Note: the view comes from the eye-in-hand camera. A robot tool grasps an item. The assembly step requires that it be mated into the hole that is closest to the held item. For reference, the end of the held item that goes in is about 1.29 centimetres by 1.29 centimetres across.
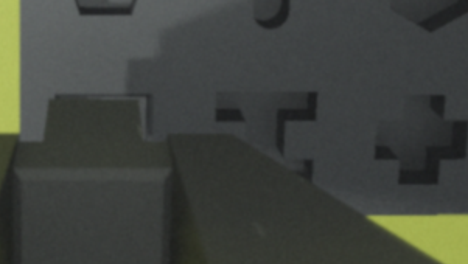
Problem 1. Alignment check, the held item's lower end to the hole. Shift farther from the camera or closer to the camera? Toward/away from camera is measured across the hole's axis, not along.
farther
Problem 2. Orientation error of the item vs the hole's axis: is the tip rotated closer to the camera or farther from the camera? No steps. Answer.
closer
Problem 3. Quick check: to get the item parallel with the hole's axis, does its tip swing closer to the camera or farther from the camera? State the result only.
farther
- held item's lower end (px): [93, 140]
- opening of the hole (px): [103, 140]
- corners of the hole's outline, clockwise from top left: [58, 98], [149, 98], [147, 182], [58, 183]
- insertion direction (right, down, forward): [-0.08, -0.19, 0.98]
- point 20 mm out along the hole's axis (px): [107, 189]
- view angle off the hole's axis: 20.1°
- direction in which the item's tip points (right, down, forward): [-0.06, -0.24, 0.97]
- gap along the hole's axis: 1.5 cm
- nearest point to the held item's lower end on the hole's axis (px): [106, 177]
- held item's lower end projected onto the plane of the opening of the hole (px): [91, 107]
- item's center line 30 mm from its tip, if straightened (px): [97, 230]
